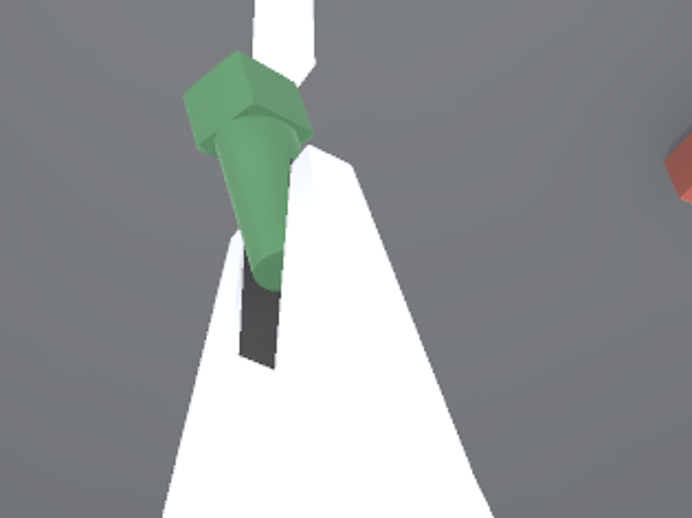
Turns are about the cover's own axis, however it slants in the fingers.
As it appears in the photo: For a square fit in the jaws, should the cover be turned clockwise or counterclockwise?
counterclockwise
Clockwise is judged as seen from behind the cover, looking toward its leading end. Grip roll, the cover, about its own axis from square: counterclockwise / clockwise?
clockwise
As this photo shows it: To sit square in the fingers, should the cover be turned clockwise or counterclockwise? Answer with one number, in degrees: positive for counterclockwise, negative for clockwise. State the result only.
16
